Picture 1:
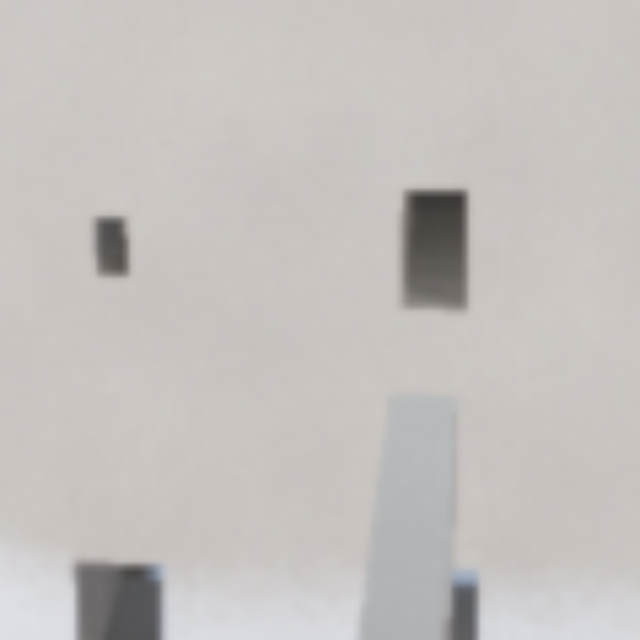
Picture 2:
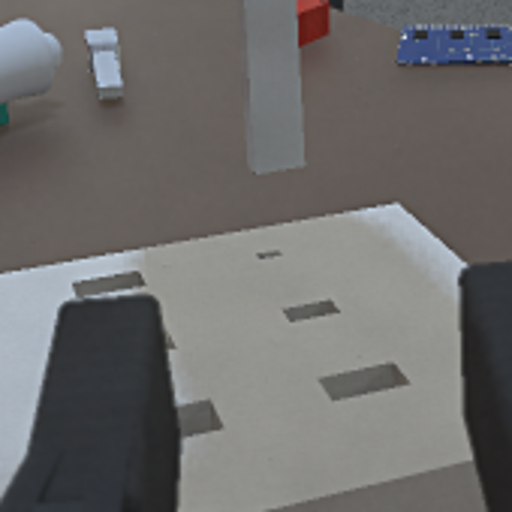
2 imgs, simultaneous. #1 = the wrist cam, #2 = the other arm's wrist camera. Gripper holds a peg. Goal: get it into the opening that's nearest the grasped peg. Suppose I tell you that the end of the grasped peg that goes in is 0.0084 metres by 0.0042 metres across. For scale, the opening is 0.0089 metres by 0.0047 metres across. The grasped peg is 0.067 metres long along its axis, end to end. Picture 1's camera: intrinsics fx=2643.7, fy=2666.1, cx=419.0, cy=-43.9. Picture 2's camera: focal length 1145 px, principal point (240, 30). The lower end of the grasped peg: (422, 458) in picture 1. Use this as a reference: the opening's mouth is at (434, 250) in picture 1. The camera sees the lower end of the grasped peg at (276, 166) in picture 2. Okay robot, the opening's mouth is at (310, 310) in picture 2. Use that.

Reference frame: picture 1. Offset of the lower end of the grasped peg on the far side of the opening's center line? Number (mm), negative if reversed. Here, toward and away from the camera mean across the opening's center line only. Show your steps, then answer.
Picture 1: tip at (422, 458), opening at (434, 250)
Picture 2: tip at (276, 166), opening at (310, 310)
Let g be the gap along the axis, d the offset away from picture 1's camera, and s the offset to the right in picture 1
s ≈ 0.2 mm
In picture 1 it looks 12.7 mm out along the axis: 0.31 g + 0.95 d = 12.7
In picture 2 it looks 22.8 mm out along the axis: 0.88 g - 0.12 d - 0.46 s = 22.8
Solving: g = 26.7 mm, d = 4.7 mm
Final answer: 4.7

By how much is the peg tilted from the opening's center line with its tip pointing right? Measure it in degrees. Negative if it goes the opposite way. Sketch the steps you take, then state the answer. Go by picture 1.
Tip at (422, 458)
20 mm back along its center line: (409, 603)
If it were straight, that would be at (412, 602)
The difference has a component of 3.5 px left
At about 18.43 px/mm, that's 3.5 / 18.43 = 0.2 mm
Its tail end leans asin(0.2 / 20) = 1° that way, so its tip points right
Final answer: 1
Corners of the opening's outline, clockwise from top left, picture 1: (402, 189), (468, 190), (467, 310), (401, 309)
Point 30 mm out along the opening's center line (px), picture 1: (423, 406)
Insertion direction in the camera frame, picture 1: [0.03, -0.20, 0.98]
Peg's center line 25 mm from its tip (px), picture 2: (267, 15)
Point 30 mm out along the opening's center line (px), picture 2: (303, 142)
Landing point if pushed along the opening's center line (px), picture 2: (284, 315)
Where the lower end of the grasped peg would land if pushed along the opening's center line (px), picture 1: (432, 313)
